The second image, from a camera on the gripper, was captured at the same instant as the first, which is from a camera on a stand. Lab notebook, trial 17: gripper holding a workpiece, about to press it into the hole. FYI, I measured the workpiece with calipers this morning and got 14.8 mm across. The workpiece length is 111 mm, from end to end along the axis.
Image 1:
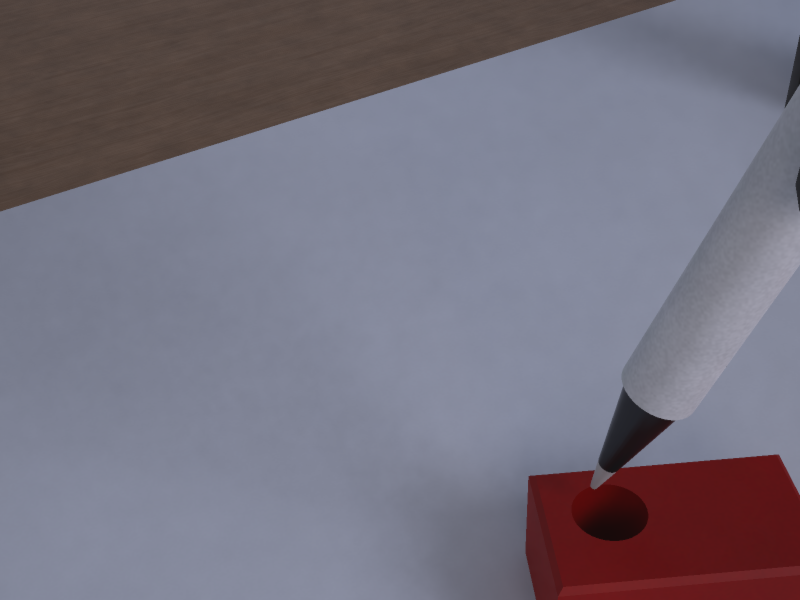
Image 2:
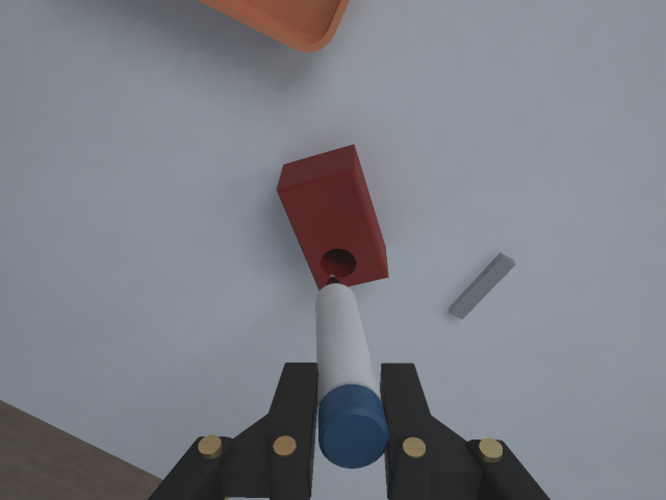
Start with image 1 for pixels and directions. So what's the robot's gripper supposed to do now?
Swing the workpiece's back end 19 degrees left and 5 degrees away from the camera, pivoting on its leading end. Move the workpiece 3.7 mm right and 2.6 mm toward the camera. Then slide it straight in.
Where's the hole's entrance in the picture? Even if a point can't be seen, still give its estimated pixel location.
(609, 511)
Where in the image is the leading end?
(593, 486)
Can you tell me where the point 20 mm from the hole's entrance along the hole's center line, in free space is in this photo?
(617, 439)
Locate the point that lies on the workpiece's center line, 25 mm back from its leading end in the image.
(644, 410)
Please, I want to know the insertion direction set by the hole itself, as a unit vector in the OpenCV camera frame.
[0.04, 0.81, 0.59]
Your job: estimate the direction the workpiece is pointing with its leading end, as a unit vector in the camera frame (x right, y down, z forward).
[-0.26, 0.68, 0.68]
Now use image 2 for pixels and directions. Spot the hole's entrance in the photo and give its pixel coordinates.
(338, 263)
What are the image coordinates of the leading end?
(332, 275)
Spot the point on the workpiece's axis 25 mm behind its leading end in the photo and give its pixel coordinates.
(334, 296)
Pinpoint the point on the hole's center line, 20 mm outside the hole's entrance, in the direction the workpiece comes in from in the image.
(337, 292)
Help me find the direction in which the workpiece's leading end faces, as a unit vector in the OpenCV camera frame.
[-0.05, -0.27, 0.96]
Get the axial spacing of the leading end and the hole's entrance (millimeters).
4.1 mm
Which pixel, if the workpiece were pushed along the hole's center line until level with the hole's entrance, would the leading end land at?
(332, 270)
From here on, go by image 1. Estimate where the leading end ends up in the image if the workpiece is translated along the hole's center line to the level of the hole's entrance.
(592, 500)
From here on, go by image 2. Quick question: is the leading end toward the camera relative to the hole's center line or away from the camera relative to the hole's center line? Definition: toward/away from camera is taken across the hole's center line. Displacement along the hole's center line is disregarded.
away
